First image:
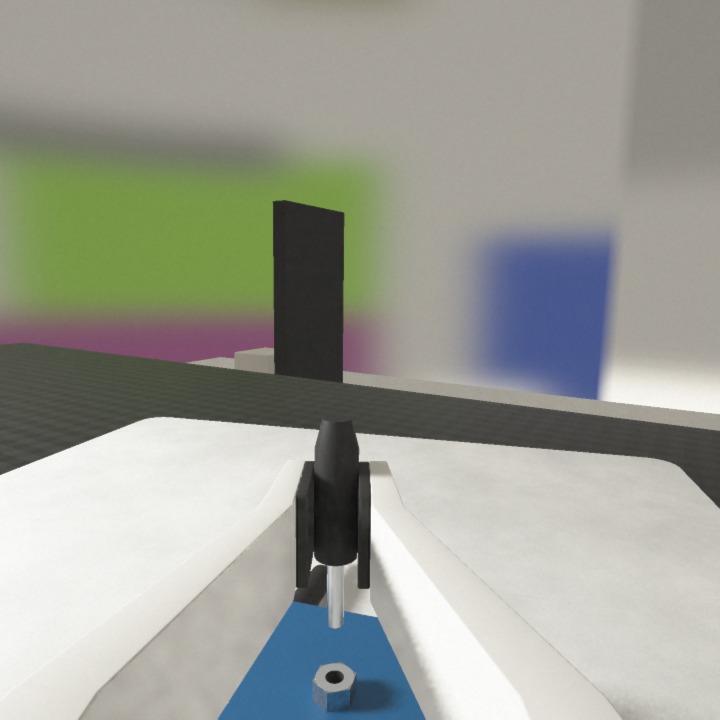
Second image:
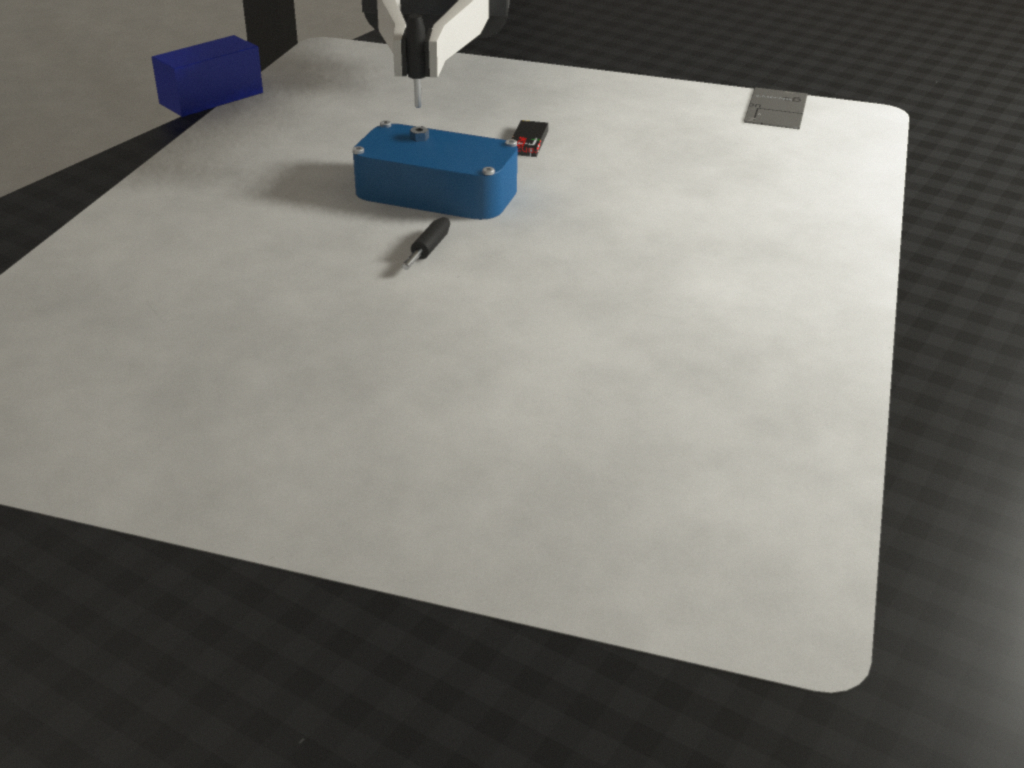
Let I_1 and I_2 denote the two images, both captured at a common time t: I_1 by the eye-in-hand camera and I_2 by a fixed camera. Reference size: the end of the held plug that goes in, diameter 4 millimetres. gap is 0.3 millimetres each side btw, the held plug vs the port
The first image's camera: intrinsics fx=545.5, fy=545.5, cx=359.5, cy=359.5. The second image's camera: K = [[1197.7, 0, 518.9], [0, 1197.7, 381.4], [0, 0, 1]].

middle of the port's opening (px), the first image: (334, 677)
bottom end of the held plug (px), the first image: (335, 625)
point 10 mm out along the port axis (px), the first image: (334, 639)
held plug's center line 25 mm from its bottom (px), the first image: (336, 526)
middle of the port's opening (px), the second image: (419, 129)
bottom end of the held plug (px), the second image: (418, 106)
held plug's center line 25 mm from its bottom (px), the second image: (416, 63)
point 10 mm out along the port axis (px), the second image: (418, 113)
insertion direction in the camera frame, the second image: [-0.02, 0.81, 0.58]
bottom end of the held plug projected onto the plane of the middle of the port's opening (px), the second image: (419, 129)
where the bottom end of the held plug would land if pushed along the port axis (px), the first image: (334, 676)
